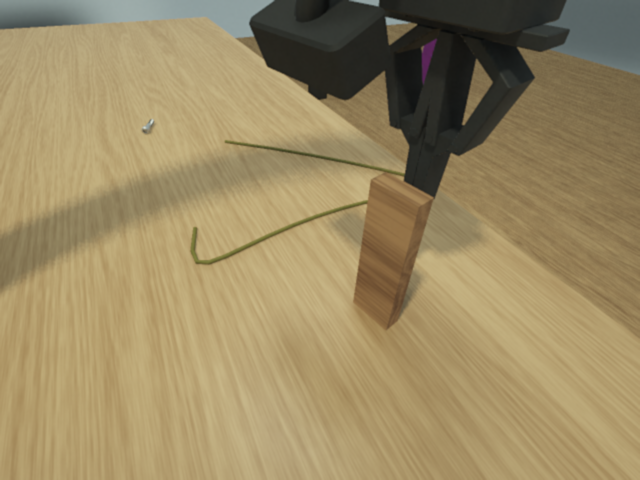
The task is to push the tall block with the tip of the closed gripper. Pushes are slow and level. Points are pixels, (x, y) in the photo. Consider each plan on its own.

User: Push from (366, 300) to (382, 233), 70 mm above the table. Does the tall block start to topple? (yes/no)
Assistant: yes

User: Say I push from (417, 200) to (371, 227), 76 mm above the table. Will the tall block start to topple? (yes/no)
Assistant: yes
